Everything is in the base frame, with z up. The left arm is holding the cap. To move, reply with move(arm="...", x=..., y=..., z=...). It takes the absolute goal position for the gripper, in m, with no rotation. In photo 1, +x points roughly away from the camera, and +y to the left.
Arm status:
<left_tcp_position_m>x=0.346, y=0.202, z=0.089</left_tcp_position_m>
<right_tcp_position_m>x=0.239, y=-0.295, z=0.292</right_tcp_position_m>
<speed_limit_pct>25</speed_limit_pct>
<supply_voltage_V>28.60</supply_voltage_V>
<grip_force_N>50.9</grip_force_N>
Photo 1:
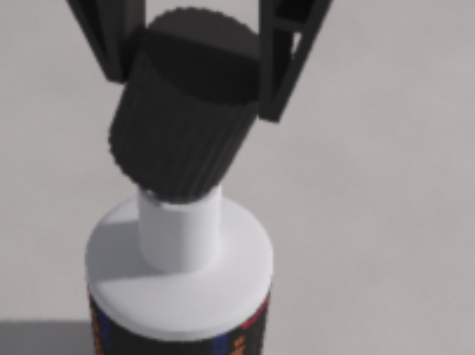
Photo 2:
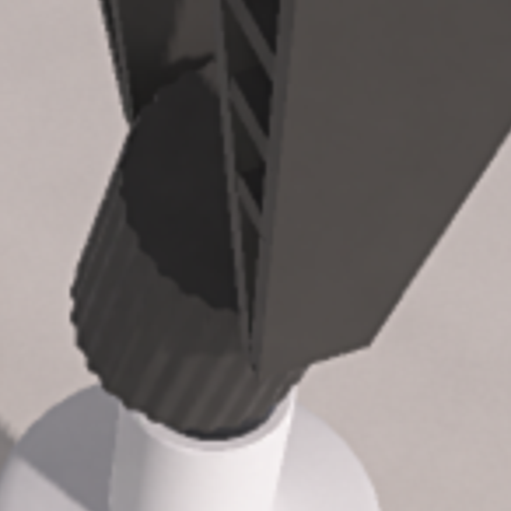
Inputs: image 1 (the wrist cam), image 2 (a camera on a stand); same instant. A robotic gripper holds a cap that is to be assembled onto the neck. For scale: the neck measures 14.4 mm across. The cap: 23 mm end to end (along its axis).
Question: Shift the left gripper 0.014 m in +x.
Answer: move(arm="left", x=0.360, y=0.202, z=0.089)

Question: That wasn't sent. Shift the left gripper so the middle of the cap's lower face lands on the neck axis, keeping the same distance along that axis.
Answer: move(arm="left", x=0.347, y=0.200, z=0.089)

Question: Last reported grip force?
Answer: 50.9 N
